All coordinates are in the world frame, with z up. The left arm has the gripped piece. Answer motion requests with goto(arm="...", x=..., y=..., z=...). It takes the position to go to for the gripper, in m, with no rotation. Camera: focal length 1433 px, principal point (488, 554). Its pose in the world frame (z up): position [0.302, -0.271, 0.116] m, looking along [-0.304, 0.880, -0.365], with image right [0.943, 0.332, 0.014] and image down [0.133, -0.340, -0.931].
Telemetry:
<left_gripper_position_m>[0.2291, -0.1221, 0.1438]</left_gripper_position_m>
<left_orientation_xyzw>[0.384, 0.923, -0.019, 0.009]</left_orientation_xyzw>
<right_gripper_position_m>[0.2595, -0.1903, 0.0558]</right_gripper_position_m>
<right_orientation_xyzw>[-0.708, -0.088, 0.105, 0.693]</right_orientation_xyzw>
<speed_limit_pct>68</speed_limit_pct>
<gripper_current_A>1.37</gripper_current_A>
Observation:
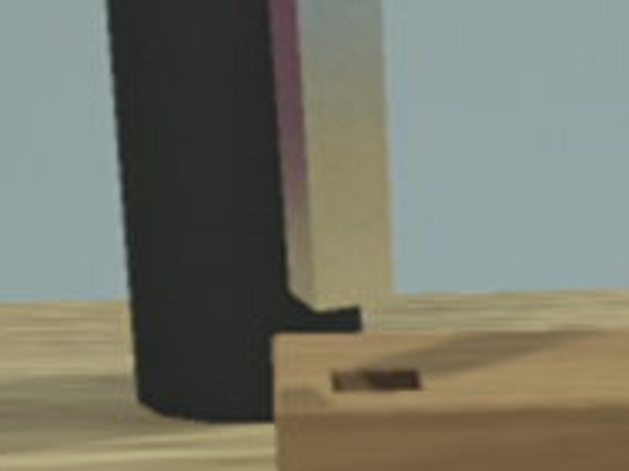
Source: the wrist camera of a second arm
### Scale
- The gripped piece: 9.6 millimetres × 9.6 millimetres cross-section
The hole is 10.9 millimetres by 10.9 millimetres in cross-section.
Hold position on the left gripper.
goto(arm="left", x=0.2291, y=-0.1221, z=0.1438)
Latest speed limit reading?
68%
